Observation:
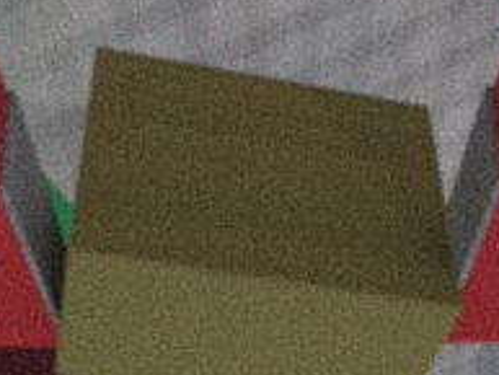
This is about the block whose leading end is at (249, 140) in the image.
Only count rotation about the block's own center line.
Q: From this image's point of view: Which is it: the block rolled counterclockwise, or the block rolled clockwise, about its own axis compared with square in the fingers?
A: Clockwise
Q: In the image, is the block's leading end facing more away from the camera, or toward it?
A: Away
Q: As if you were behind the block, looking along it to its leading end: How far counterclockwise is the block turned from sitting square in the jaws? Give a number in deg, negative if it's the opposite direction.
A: -12
